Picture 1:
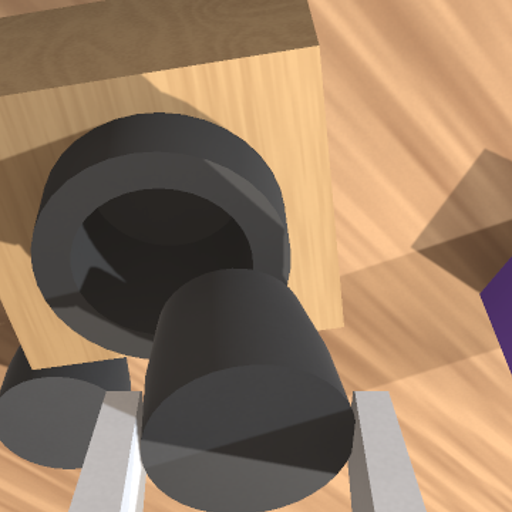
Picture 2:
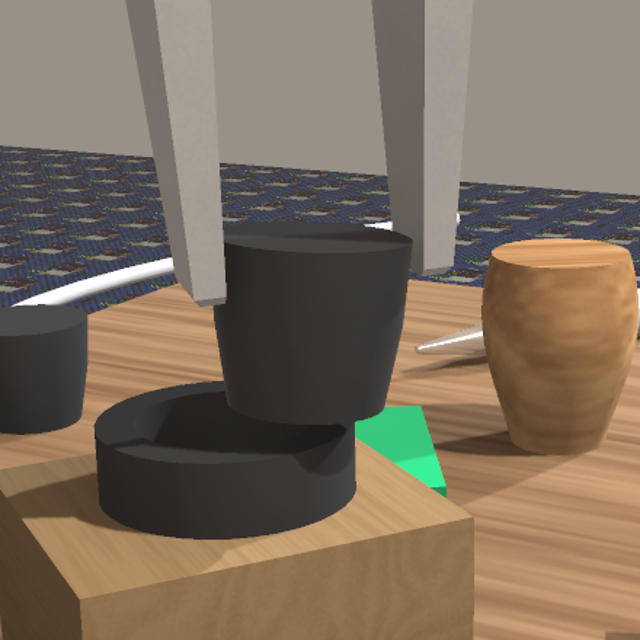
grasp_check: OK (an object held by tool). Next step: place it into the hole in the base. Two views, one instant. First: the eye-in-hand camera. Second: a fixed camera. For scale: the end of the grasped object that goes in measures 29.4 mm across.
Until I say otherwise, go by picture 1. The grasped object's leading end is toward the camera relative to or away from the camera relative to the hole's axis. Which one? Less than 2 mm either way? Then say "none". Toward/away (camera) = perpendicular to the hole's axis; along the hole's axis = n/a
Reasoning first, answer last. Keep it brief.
Picture 1: leading end at (231, 328), hole at (162, 266)
Picture 2: leading end at (306, 403), hole at (225, 418)
Let g be the gap along the axis, d the offset away from picture 1's camera, and s the offset to the right in picture 1
s ≈ 11.3 mm
In picture 1 it looks 9.6 mm out along the axis: 0.6 g + 0.79 d - 0.05 s = 9.6
In picture 2 it looks 1.8 mm out along the axis: 0.95 g - 0.31 d + 0.05 s = 1.8
Solving: g = 4.4 mm, d = 9.5 mm
=> away

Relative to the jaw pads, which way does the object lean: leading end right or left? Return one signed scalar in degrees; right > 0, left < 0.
-7

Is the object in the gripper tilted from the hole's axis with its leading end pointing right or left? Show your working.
Leading end at (231, 328)
20 mm back along its center line: (244, 413)
If it were straight, that would be at (235, 416)
The difference has a component of 9.2 px right
At about 6.67 px/mm, that's 9.2 / 6.67 = 1.4 mm
Its tail end leans asin(1.4 / 20) = 4° that way, so its leading end points left
=> left

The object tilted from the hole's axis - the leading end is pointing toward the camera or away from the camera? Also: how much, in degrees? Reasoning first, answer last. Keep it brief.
Leading end at (231, 328)
20 mm back along its center line: (244, 413)
If it were straight, that would be at (235, 416)
The difference has a component of 3.4 px toward the camera
At about 4.55 px/mm, that's 3.4 / 4.55 = 0.7 mm
Its tail end leans asin(0.7 / 20) = 2° that way, so its leading end points away from the camera
=> away, 2 degrees
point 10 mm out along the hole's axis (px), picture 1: (160, 306)
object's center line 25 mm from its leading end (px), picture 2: (311, 246)
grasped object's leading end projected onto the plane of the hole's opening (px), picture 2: (306, 429)
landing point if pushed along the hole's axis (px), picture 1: (230, 311)
